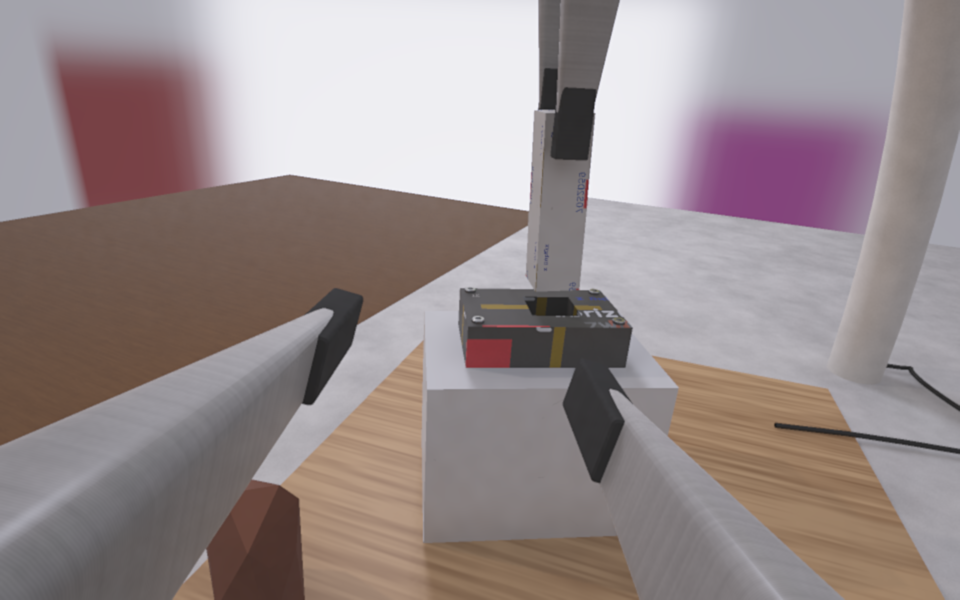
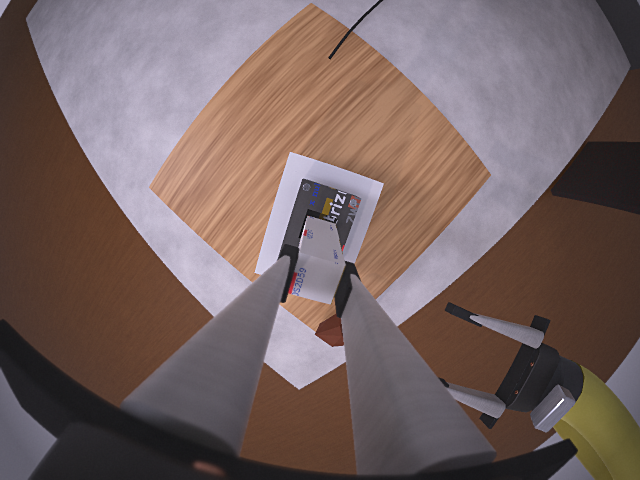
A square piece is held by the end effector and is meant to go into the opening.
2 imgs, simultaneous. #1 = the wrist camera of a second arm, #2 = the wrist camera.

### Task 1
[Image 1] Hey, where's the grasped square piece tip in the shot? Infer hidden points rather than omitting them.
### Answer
(551, 282)

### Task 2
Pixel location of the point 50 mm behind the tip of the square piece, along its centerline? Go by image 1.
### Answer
(558, 187)

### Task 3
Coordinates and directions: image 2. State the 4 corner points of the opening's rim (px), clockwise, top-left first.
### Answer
(307, 208), (337, 218), (327, 247), (298, 237)

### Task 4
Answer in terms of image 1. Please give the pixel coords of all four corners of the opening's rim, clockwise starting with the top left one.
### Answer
(522, 296), (568, 297), (581, 316), (532, 315)

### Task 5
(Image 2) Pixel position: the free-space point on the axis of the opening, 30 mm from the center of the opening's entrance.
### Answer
(317, 236)

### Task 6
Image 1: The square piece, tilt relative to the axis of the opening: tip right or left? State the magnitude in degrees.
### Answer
Right, 2.4°

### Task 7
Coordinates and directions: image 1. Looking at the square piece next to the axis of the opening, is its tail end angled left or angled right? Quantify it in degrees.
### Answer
Left, 2.4°

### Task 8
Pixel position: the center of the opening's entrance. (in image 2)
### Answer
(317, 228)

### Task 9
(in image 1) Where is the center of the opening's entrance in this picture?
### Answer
(551, 306)

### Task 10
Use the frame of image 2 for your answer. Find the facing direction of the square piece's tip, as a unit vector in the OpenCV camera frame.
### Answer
[0.00, -0.29, 0.96]

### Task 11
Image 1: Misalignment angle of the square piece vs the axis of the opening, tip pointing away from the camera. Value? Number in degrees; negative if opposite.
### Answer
1.3

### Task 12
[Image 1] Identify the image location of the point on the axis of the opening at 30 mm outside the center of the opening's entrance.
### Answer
(557, 252)

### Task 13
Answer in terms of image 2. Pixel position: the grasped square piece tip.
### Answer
(317, 233)

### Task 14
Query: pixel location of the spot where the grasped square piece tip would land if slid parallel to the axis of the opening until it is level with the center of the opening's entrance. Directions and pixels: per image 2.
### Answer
(317, 229)

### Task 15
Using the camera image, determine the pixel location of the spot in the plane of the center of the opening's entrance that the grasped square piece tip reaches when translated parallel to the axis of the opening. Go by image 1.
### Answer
(548, 306)
